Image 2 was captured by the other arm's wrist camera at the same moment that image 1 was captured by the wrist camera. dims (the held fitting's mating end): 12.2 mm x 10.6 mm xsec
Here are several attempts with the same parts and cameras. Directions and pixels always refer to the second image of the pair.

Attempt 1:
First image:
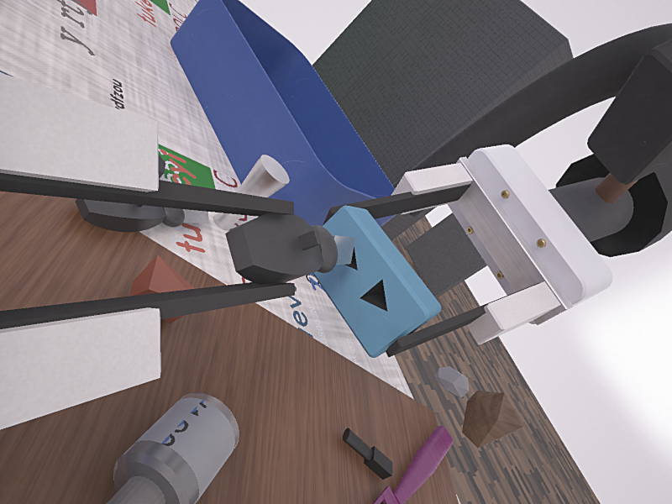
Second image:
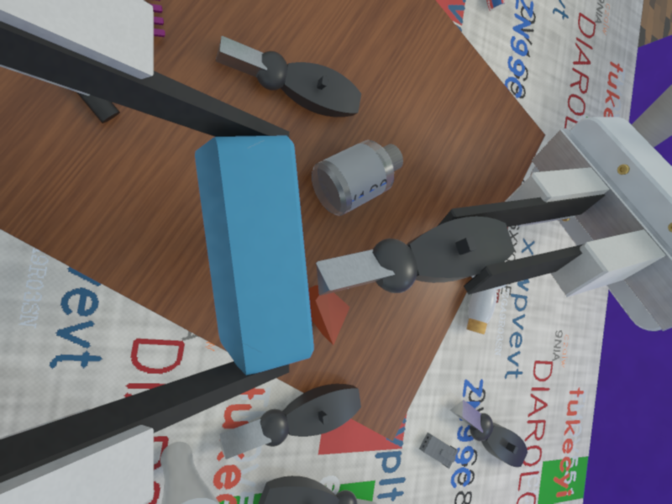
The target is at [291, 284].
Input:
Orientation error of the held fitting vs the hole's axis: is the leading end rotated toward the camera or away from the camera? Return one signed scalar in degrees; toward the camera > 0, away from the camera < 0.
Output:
-5
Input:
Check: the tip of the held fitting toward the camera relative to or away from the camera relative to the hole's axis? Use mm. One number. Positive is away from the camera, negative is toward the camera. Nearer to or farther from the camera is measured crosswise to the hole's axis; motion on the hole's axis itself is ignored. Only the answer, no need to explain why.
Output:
-4.9
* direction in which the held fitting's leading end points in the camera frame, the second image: [-0.91, 0.19, -0.37]

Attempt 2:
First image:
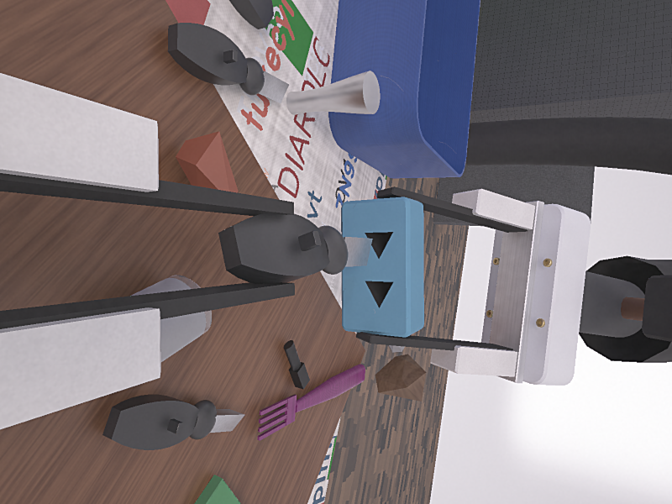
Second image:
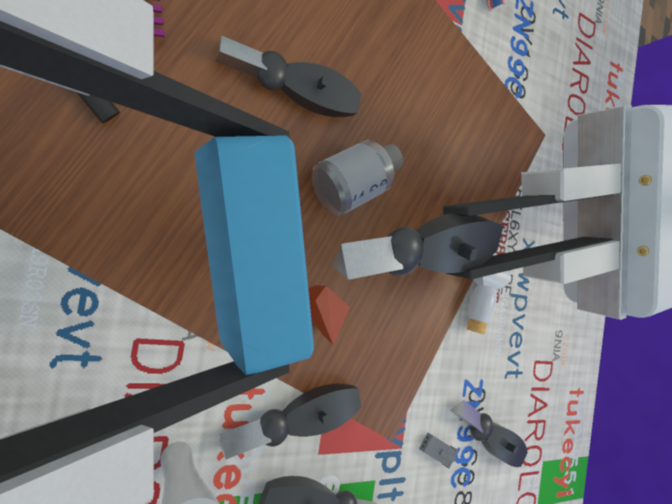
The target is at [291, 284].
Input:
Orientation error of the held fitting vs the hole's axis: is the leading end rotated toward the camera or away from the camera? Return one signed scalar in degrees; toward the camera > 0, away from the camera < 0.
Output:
3
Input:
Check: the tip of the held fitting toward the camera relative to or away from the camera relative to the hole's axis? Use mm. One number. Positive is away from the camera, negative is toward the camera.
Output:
-1.3
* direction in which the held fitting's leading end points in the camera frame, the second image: [-0.87, 0.14, -0.48]

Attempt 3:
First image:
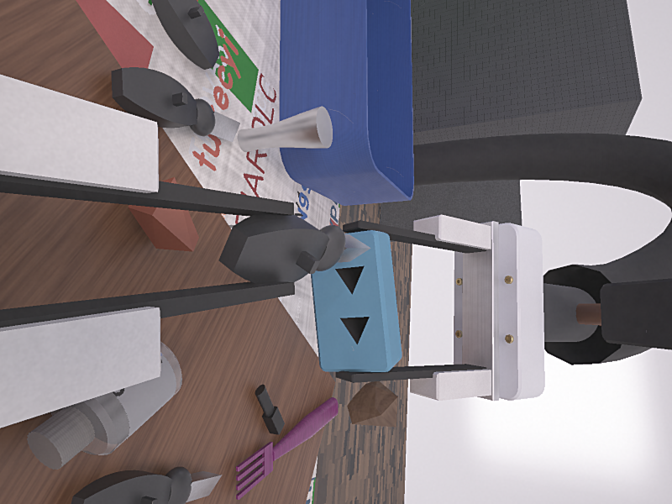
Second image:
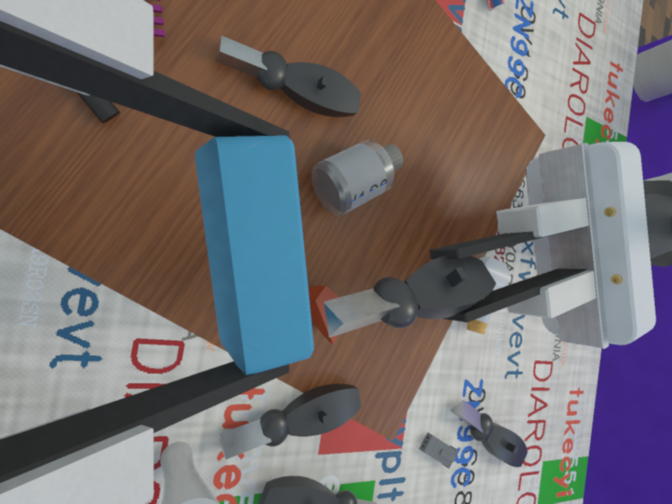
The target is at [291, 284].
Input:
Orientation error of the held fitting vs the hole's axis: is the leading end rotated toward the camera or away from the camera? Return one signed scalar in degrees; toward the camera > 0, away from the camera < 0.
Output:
6
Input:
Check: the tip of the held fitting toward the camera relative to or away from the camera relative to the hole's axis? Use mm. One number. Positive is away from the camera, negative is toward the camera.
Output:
-4.1
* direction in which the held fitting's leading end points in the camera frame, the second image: [-0.83, 0.16, -0.54]
